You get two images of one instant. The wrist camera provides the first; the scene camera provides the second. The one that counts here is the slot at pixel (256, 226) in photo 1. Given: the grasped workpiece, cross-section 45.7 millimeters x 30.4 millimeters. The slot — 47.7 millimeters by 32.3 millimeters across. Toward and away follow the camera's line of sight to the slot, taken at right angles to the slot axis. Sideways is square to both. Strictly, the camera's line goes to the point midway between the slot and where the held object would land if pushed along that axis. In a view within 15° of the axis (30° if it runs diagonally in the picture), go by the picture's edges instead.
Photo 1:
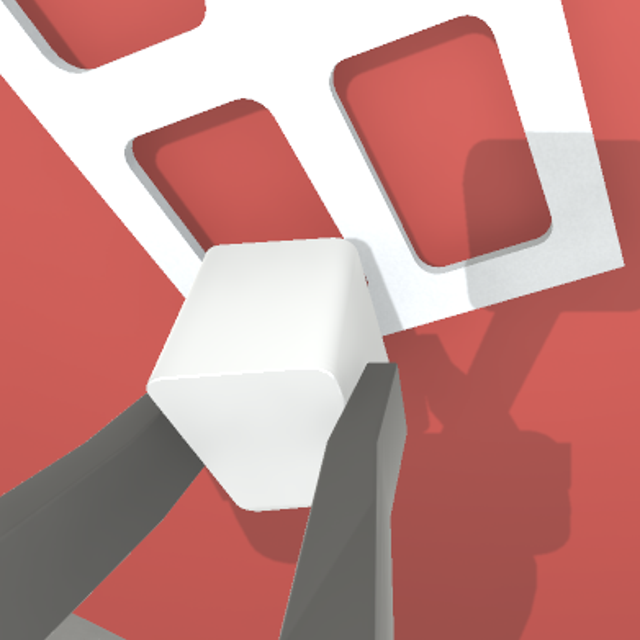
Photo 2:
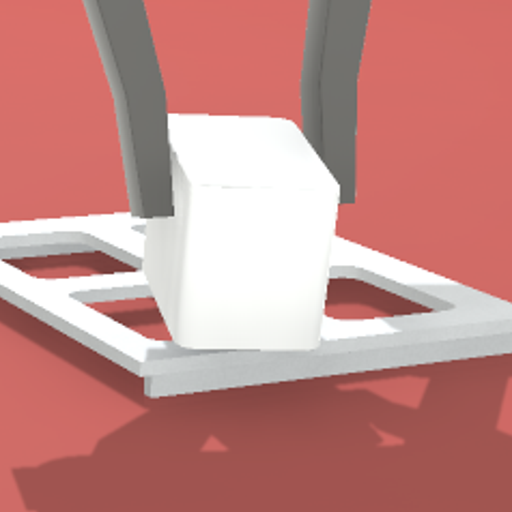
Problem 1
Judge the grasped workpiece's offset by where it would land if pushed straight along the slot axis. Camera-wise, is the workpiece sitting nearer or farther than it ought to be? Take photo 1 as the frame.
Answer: farther
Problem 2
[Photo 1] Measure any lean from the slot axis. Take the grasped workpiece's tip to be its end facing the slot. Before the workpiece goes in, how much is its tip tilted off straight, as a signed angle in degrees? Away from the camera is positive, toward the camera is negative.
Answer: -6°
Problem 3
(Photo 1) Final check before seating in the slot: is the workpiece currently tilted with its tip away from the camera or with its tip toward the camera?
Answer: It is tilted with its tip 6° toward the camera.
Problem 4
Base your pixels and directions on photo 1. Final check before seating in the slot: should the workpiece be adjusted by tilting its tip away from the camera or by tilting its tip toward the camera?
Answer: It should be adjusted by tilting its tip 6° away from the camera.
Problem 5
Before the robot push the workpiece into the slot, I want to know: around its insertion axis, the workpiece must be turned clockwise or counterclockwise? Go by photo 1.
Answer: Counterclockwise
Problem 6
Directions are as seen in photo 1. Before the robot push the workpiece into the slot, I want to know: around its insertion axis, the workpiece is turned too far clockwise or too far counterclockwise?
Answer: Too far clockwise
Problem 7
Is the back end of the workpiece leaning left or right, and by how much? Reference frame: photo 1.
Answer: Right, 8°
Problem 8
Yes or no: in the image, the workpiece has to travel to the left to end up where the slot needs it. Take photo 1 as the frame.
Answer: Yes
